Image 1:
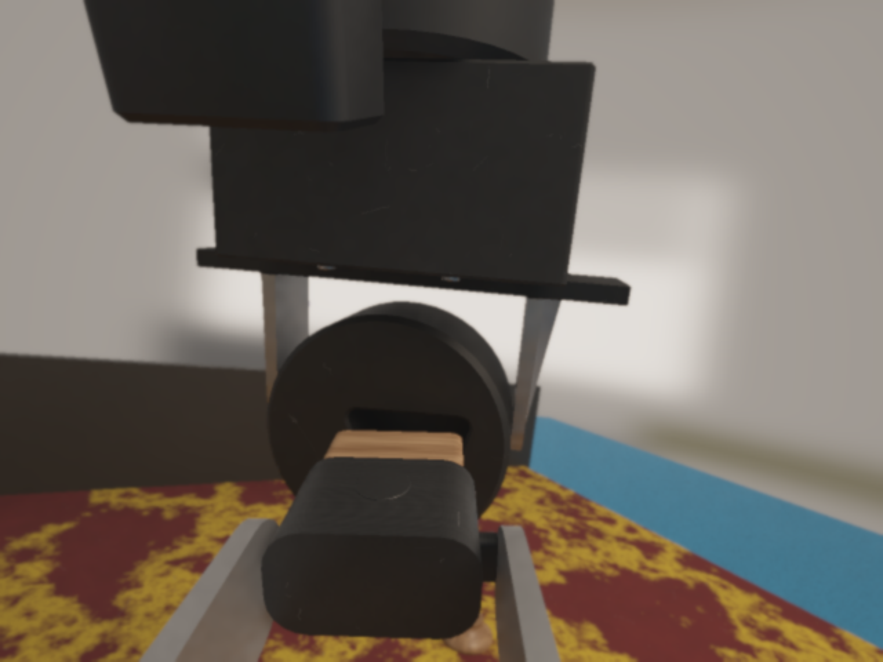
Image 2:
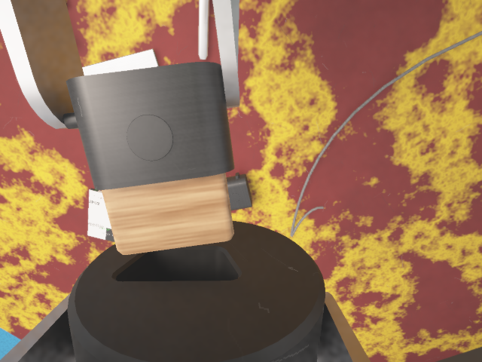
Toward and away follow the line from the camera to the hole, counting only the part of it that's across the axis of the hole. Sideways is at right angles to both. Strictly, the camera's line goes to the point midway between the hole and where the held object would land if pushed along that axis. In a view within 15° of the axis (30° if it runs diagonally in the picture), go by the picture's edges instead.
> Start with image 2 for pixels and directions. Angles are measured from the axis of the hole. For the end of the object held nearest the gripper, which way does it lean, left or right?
left
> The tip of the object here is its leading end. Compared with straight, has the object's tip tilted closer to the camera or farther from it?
Closer to the camera.
